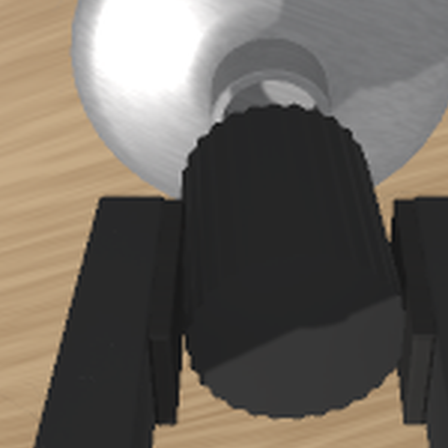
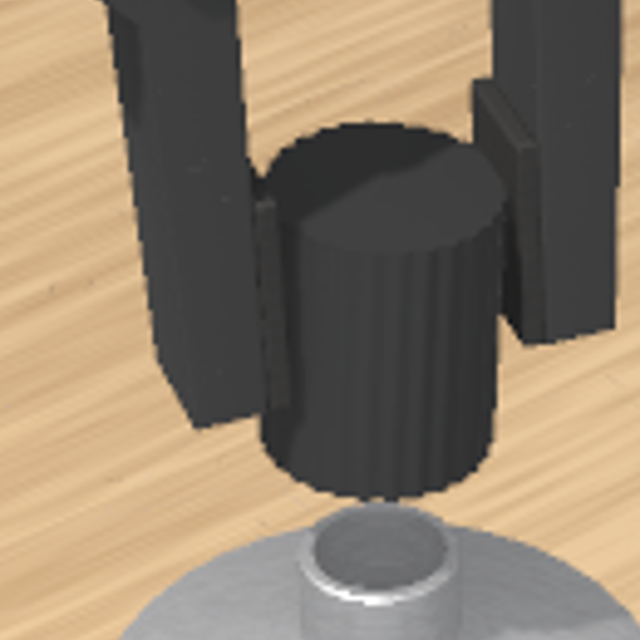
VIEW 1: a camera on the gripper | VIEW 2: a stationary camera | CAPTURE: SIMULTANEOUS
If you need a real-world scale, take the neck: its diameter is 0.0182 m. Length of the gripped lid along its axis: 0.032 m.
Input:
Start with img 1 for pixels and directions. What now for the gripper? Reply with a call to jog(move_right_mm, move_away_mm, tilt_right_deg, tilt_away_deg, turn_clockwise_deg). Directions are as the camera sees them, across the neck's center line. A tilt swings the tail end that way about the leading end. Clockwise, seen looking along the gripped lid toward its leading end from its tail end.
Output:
jog(0.0, 0.3, -3, 0, 0)
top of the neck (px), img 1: (271, 124)
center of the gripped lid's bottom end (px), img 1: (275, 184)
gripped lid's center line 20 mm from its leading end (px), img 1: (288, 276)
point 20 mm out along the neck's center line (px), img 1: (276, 202)
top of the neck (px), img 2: (379, 549)
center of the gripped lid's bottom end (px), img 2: (376, 432)
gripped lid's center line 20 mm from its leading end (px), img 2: (381, 280)
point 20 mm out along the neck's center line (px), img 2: (376, 404)
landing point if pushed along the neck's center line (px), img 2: (378, 548)
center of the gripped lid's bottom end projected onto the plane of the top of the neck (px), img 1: (271, 123)
